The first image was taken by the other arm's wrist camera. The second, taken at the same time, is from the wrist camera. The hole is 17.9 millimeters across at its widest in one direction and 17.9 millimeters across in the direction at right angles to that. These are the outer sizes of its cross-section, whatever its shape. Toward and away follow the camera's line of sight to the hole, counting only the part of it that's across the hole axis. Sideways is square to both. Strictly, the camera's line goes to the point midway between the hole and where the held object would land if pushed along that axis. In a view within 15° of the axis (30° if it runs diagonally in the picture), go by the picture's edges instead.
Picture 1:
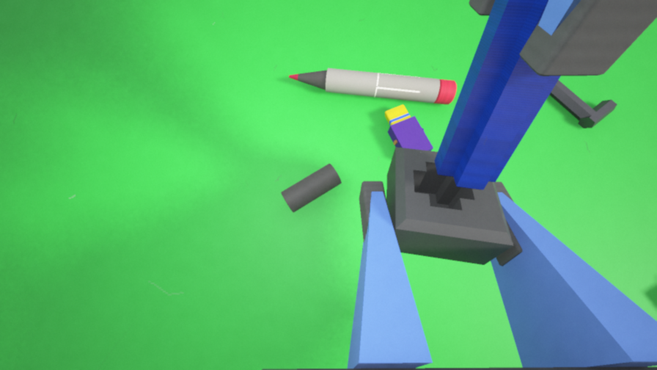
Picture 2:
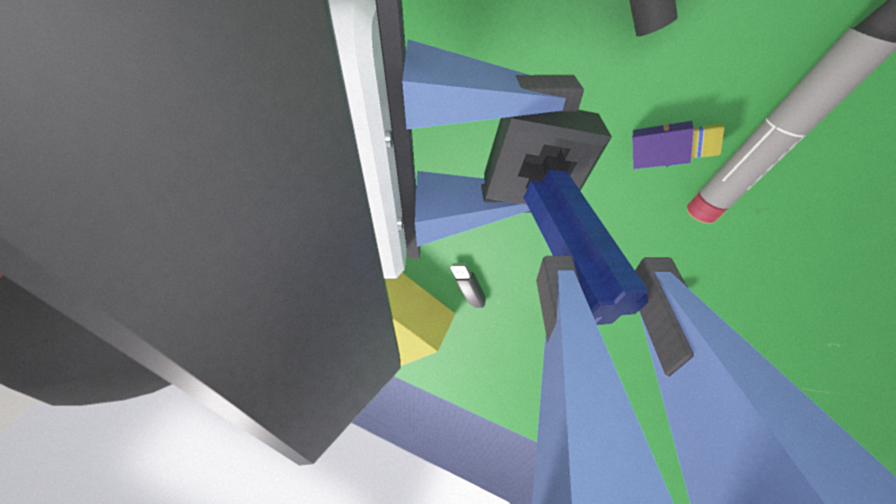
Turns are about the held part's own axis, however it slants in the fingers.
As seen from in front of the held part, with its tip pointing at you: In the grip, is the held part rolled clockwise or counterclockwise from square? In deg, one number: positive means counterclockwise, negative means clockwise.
12
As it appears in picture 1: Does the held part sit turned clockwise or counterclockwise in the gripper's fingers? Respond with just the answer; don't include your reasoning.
clockwise
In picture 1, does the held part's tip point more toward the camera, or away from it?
away
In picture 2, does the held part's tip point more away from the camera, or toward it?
away
